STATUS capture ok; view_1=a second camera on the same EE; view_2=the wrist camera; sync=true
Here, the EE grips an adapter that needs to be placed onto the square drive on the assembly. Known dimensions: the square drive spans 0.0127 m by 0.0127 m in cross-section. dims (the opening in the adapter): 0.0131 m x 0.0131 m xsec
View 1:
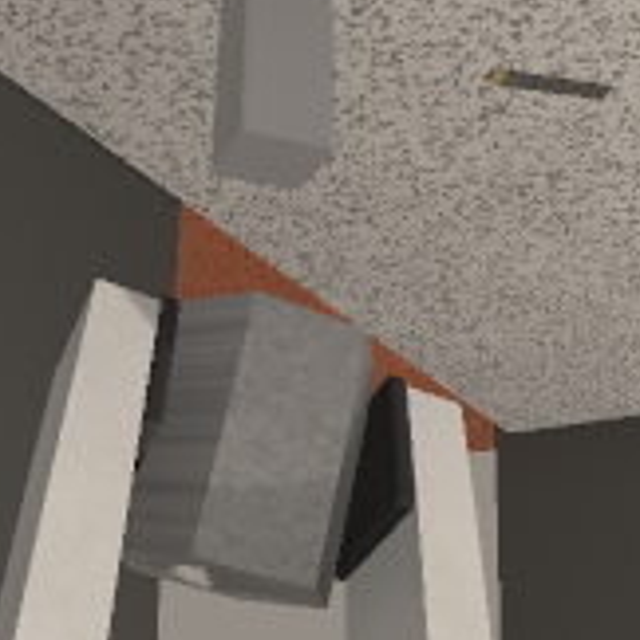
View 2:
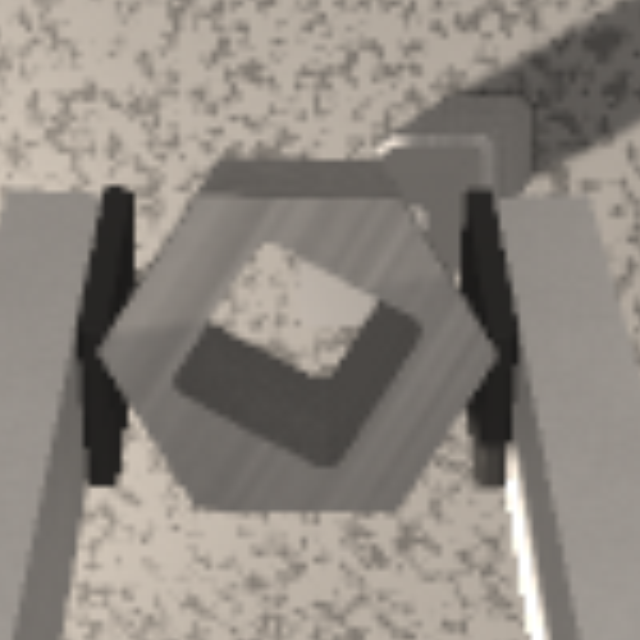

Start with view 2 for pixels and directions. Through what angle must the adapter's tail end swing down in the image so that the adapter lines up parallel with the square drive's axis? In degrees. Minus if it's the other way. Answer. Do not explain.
1
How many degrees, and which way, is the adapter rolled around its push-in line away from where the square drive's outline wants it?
30° clockwise.
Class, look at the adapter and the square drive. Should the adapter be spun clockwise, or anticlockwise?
anticlockwise
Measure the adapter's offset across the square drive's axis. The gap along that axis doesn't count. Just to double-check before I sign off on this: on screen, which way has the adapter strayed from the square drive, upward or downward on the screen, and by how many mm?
Upward, 2.2 mm
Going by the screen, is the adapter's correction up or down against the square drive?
The correction is down on the screen.
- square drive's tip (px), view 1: x=271, y=162
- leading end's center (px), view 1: x=275, y=338
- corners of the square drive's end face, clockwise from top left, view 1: x=241, y=129, x=337, y=149, x=298, y=191, x=209, y=174
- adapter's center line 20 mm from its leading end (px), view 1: x=238, y=494
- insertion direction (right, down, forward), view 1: [0.03, -0.91, 0.42]
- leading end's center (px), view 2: x=297, y=287
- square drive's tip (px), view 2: x=362, y=267
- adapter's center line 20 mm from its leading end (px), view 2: x=297, y=330
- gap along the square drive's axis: 23.0 mm
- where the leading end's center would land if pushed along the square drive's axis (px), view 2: x=344, y=247
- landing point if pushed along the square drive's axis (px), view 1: x=278, y=172
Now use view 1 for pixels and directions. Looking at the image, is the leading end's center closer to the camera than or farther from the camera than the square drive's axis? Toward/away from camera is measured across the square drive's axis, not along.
farther
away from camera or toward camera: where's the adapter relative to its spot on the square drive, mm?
away from camera, 2.7 mm
